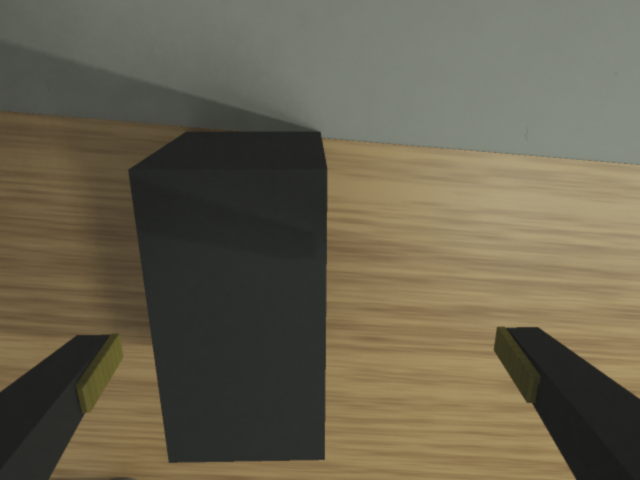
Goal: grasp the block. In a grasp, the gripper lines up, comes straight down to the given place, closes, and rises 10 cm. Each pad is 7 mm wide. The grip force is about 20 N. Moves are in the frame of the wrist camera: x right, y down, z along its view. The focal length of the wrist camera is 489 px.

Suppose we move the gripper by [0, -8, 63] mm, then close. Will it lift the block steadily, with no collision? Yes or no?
No

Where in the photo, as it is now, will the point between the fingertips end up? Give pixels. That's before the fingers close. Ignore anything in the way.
[314, 283]

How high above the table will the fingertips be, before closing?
33 mm
